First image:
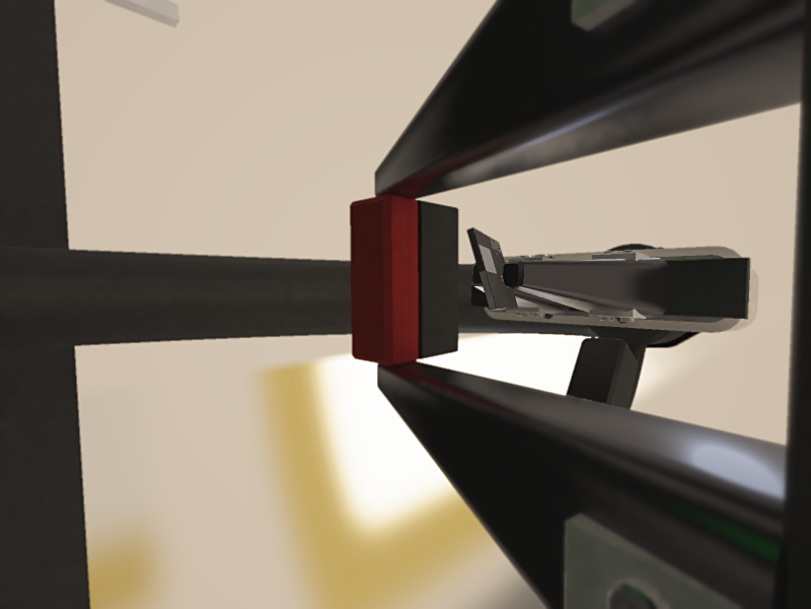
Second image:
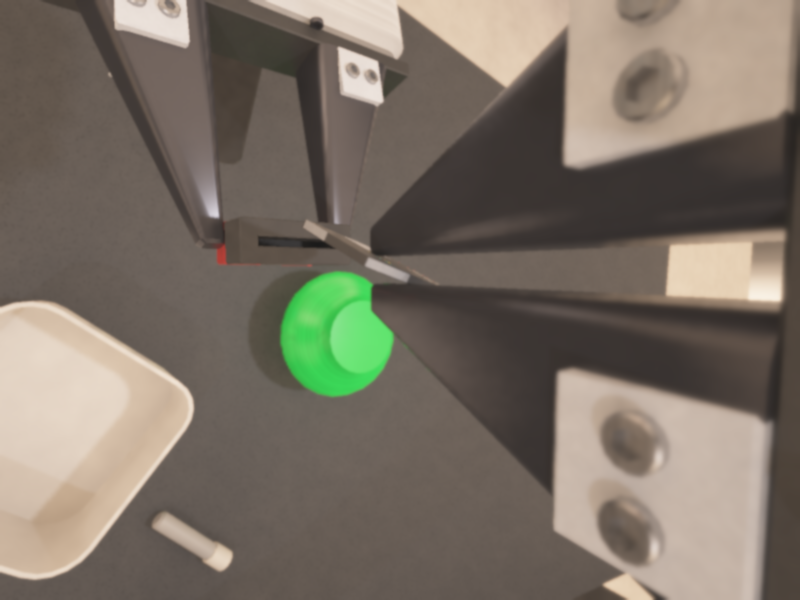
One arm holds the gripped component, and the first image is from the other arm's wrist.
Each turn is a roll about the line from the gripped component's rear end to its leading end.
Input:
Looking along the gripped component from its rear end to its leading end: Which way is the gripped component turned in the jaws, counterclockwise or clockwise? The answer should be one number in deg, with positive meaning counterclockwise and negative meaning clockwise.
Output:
-18
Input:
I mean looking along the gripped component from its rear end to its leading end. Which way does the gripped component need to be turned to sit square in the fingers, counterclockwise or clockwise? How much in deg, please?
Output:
counterclockwise, 18°
